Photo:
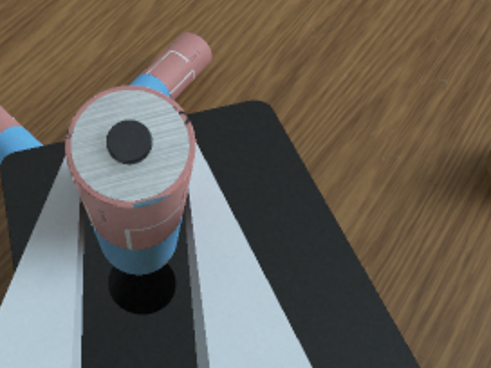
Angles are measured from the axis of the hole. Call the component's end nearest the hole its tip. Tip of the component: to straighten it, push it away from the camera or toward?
Toward
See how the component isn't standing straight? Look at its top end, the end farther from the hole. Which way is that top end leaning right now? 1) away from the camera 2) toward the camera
2
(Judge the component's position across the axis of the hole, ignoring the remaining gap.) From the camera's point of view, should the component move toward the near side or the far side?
Toward the far side.
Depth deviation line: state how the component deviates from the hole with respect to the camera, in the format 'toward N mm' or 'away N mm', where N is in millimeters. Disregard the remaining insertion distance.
toward 3.5 mm
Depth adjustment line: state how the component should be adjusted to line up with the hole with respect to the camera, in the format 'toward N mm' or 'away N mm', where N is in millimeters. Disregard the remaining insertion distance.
away 3.5 mm
